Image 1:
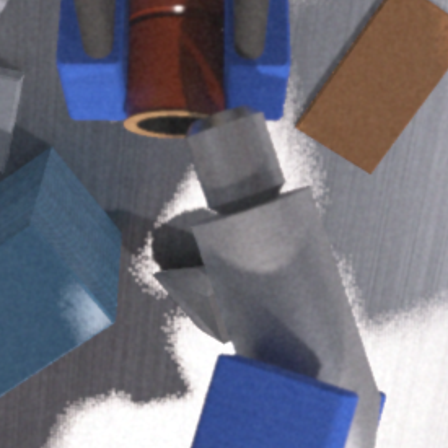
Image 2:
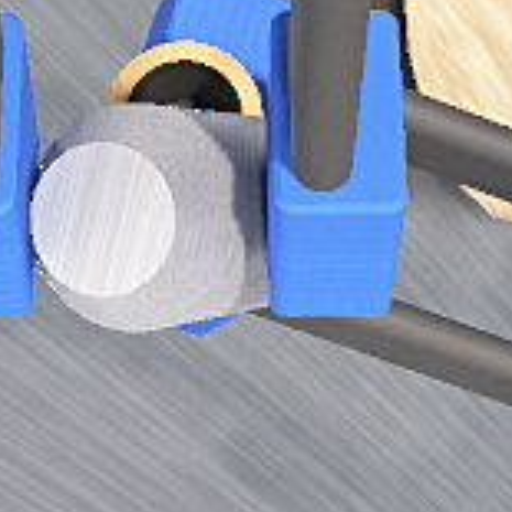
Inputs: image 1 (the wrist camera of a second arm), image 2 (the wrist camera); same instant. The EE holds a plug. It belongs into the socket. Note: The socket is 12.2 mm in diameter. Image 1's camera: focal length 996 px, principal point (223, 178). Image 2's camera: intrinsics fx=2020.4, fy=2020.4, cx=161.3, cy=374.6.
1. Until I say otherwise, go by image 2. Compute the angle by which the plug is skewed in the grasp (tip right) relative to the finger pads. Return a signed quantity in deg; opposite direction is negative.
18
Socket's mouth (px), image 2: (183, 116)
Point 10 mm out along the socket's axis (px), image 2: (182, 86)
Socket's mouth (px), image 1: (175, 125)
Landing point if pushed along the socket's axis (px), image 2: (286, 214)

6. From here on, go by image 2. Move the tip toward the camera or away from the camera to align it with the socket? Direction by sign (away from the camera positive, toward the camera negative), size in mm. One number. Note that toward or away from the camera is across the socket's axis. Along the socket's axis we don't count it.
9.9

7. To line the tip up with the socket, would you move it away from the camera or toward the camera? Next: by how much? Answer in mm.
Away, 9.9 mm
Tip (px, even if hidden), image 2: (287, 210)
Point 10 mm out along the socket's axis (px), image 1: (174, 187)

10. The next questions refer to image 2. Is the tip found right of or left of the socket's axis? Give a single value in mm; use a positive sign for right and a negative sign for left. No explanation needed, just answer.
10.9

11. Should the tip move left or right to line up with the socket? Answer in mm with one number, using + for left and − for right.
10.9

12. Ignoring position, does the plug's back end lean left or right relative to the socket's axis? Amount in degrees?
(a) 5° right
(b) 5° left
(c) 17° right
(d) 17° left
d

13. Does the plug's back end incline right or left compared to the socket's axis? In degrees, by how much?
Left, 17°

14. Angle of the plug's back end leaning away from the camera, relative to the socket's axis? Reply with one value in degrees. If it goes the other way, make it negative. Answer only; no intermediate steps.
-16
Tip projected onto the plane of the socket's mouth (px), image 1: (219, 101)
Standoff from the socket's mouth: 1.8 mm
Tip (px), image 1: (219, 113)
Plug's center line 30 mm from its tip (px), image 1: (286, 310)
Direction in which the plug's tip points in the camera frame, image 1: [-0.32, -0.95, -0.02]

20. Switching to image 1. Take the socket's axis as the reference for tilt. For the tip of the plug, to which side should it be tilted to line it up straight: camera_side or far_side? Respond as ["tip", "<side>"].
["tip", "far_side"]
